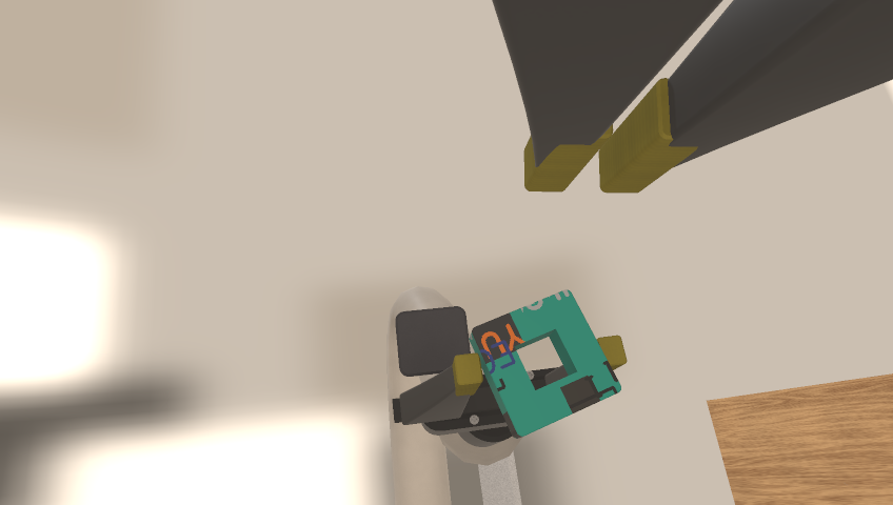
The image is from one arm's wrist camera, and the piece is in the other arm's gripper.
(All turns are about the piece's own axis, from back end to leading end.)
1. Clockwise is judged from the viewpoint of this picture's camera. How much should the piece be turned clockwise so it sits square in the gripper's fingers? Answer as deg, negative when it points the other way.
16
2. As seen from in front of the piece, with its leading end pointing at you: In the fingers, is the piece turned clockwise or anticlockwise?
Anticlockwise
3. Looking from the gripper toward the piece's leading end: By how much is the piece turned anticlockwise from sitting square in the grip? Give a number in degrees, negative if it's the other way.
-16
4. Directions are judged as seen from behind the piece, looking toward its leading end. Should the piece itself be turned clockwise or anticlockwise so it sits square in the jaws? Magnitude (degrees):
Anticlockwise, 16°
